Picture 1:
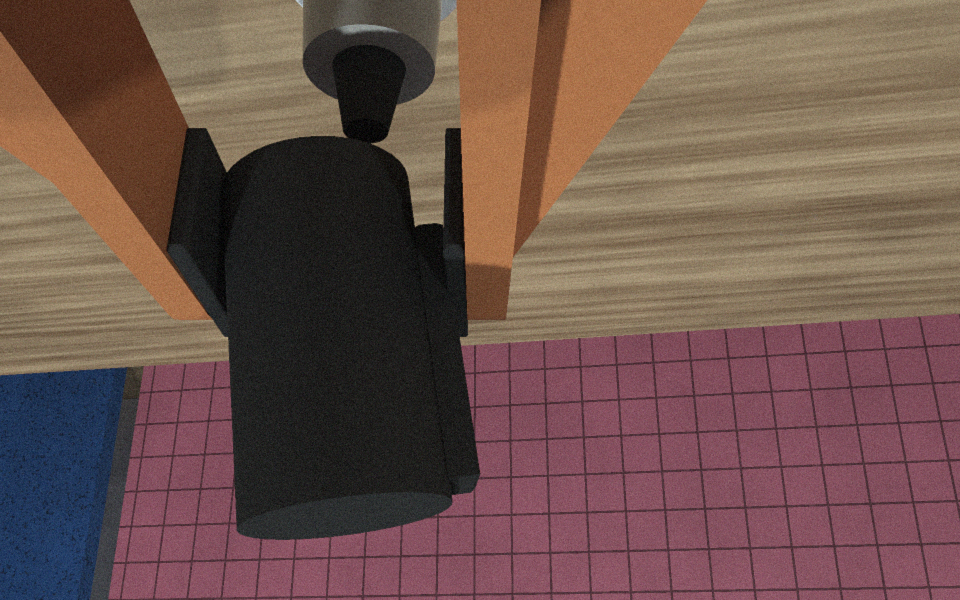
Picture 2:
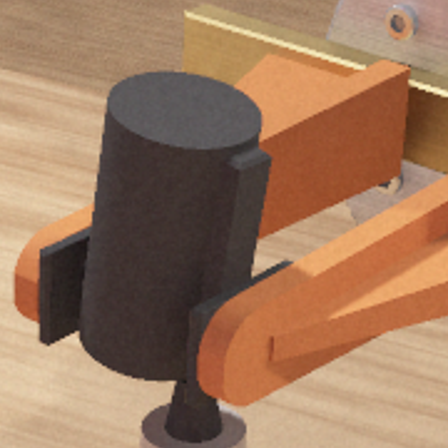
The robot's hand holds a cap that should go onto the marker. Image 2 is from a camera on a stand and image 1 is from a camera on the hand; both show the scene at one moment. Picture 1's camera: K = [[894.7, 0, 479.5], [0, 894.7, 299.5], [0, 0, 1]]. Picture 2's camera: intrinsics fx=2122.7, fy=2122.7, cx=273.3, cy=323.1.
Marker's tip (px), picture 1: (365, 131)
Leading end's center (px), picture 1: (316, 186)
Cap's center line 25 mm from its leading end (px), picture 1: (341, 457)
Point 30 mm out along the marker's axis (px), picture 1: (346, 464)
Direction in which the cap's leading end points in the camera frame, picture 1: [-0.15, -0.91, 0.38]
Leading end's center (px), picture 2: (150, 339)
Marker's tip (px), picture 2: (194, 376)
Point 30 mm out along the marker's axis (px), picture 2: (200, 133)
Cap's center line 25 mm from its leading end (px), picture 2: (179, 148)
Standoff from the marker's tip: 4.2 mm
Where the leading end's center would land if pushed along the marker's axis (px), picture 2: (150, 371)
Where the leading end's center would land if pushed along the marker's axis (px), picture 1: (319, 146)
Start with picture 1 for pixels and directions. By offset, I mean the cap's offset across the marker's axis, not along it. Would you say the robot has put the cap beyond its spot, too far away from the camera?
Yes
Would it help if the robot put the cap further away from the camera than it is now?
No
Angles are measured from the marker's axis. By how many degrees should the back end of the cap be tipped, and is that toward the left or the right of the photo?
8°, toward the left.
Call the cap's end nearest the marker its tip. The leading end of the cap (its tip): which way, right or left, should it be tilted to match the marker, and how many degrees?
Right, 8°
